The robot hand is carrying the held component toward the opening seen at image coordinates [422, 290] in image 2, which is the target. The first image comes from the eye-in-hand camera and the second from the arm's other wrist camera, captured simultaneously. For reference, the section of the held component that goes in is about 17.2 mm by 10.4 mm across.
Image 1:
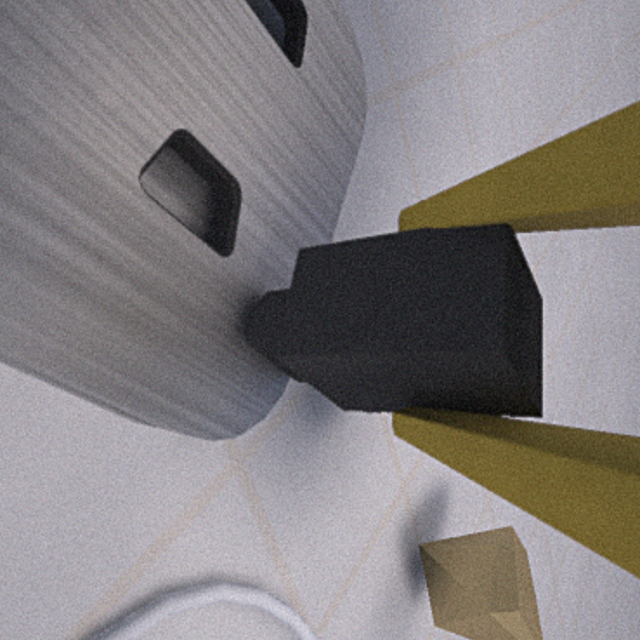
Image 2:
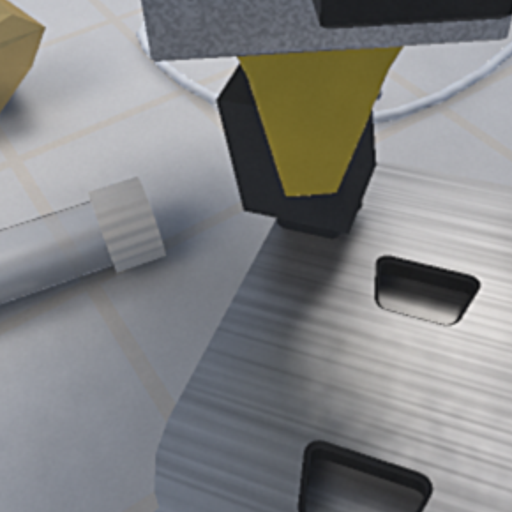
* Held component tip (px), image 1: (278, 335)
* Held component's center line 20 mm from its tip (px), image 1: (400, 328)
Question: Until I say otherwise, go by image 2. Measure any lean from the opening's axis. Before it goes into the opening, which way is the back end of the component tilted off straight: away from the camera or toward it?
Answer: The back end is tilted 5° toward the camera.
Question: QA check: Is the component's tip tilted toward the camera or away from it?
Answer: The tip is tilted 5° away from the camera.
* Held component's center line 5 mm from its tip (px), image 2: (312, 198)
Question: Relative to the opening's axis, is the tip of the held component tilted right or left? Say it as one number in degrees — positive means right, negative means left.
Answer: +4
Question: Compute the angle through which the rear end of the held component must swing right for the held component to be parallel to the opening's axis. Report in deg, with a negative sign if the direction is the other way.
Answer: +4
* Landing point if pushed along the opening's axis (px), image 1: (274, 335)
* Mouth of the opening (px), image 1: (200, 190)
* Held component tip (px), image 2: (315, 214)
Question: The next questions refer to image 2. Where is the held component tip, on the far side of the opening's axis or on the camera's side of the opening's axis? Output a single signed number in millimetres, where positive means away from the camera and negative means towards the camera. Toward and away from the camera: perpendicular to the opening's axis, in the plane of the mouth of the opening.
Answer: +17
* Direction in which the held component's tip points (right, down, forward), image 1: [-0.73, 0.08, 0.68]
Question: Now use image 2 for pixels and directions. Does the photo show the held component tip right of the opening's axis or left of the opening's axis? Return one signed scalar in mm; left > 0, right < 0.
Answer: +21
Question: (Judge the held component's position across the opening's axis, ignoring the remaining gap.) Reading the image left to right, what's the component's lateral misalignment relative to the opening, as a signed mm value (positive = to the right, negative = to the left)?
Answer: -21 mm
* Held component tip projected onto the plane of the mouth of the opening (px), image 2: (315, 217)
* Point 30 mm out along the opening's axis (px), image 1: (403, 132)
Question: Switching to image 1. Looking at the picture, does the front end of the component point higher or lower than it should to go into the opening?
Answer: lower
